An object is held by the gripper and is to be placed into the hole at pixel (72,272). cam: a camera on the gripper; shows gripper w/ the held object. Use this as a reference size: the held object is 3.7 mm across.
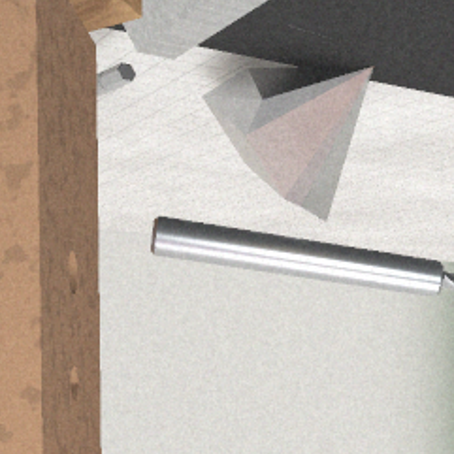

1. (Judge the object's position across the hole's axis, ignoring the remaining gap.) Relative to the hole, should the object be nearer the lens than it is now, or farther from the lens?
Farther

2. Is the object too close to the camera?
Yes.

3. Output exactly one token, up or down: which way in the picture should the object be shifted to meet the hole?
down

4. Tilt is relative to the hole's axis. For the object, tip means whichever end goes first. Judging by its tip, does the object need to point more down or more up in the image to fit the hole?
down

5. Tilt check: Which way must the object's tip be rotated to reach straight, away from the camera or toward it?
The tip must be rotated 5° away from the camera.

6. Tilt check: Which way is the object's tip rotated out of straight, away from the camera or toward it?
The tip is rotated 5° toward the camera.

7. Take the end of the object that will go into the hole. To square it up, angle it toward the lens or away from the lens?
Away from the lens
